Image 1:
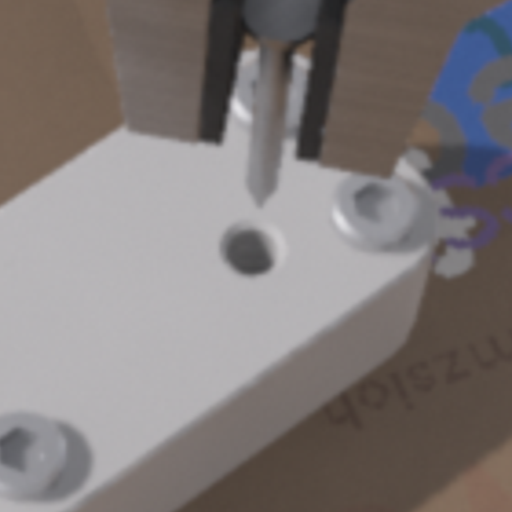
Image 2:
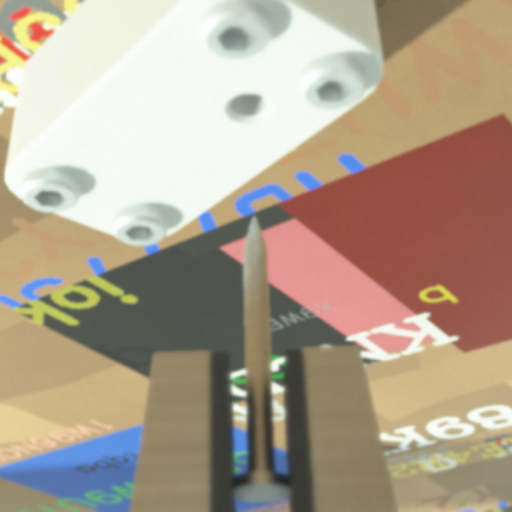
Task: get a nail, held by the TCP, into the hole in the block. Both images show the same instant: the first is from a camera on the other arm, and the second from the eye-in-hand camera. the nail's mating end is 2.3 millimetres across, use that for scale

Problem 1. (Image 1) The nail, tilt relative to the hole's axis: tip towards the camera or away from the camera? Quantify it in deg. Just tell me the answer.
away, 1°

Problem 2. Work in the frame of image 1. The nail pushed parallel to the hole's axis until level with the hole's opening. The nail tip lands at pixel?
(248, 279)

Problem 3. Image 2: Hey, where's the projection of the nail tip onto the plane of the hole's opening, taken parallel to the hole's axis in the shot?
(250, 124)

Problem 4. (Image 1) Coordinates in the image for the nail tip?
(259, 205)

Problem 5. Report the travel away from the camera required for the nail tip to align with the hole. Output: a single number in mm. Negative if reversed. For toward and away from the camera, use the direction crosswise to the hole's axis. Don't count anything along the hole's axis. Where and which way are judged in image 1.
2.7

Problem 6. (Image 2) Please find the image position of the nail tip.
(254, 217)

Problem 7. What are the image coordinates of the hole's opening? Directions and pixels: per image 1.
(253, 248)

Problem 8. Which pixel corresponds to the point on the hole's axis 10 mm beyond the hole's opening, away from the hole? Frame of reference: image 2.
(251, 188)

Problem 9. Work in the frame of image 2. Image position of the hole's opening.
(248, 108)

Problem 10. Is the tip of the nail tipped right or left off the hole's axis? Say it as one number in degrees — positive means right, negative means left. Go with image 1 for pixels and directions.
1

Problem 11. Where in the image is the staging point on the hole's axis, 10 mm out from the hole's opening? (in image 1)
(262, 184)

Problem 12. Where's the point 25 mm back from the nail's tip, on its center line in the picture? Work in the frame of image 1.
(281, 16)

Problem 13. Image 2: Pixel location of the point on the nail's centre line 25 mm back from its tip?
(261, 477)

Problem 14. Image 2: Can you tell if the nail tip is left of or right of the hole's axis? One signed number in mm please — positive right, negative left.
0.1

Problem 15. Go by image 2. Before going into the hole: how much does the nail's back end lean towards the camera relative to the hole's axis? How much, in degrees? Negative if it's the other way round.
-1
